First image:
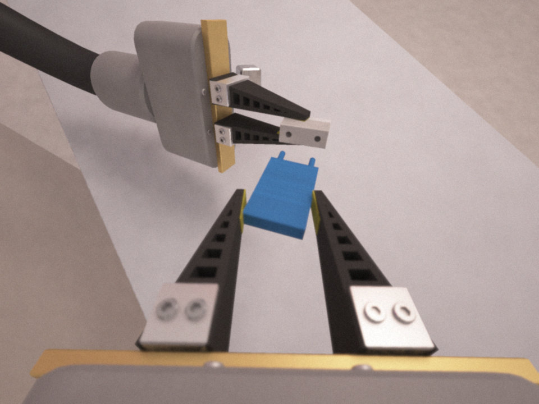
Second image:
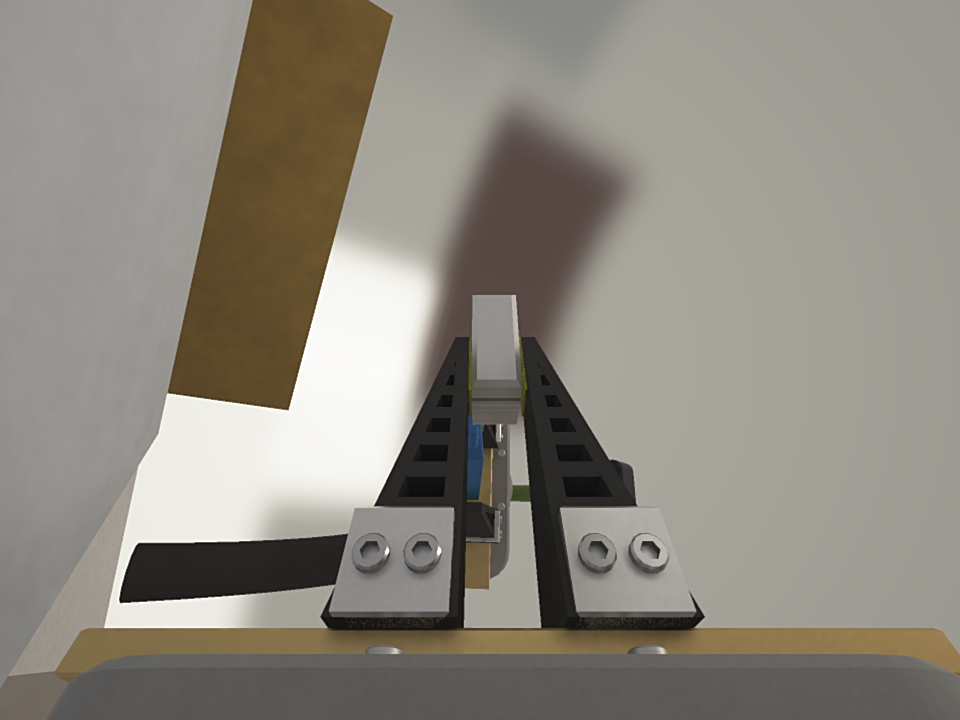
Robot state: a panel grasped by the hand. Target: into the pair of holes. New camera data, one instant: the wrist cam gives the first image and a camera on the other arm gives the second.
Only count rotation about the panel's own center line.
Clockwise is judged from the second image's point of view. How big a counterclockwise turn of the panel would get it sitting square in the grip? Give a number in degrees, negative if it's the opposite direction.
-5
